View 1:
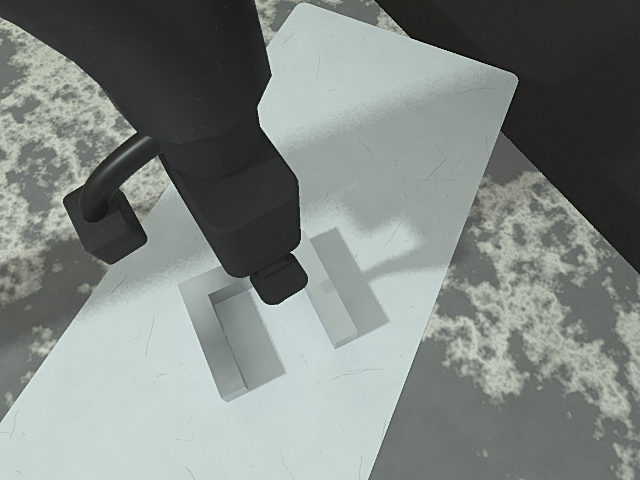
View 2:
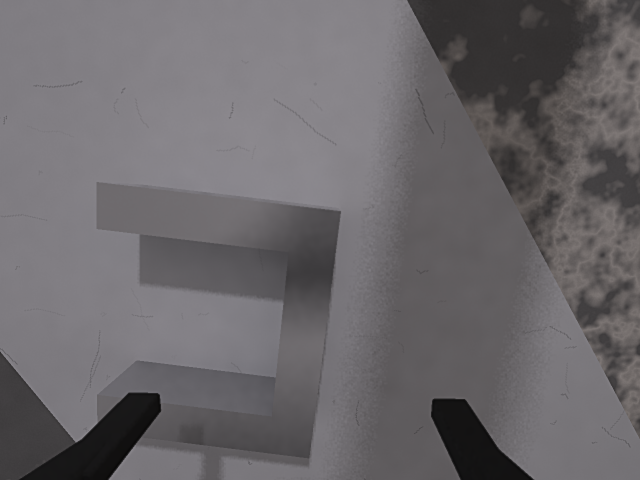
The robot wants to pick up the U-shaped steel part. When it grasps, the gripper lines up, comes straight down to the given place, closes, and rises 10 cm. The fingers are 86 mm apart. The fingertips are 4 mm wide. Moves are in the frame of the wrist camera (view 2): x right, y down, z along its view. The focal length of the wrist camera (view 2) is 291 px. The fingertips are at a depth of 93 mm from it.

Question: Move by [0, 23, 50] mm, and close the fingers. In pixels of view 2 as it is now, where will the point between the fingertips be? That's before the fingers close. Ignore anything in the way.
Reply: [303, 394]

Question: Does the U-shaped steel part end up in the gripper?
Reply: No.

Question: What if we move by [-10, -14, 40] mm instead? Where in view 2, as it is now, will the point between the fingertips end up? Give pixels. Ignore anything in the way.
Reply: [280, 324]

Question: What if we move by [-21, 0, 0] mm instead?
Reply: [227, 404]
